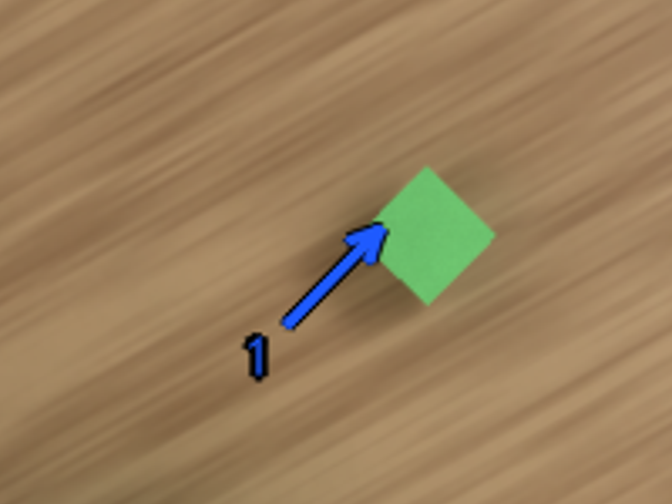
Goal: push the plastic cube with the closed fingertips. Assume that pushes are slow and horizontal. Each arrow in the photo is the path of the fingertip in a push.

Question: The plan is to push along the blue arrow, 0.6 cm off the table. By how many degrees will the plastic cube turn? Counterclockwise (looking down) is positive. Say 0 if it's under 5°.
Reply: -30
